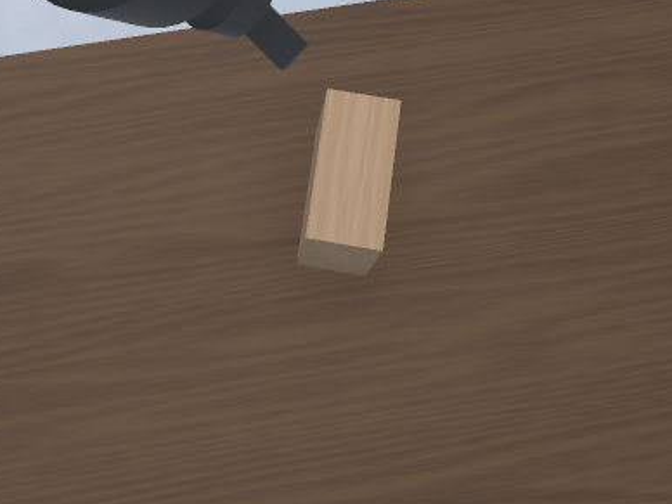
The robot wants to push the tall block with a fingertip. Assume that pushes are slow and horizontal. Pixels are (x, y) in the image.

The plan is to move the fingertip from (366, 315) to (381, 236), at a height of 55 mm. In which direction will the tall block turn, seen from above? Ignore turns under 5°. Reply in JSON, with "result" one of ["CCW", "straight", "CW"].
{"result": "CCW"}
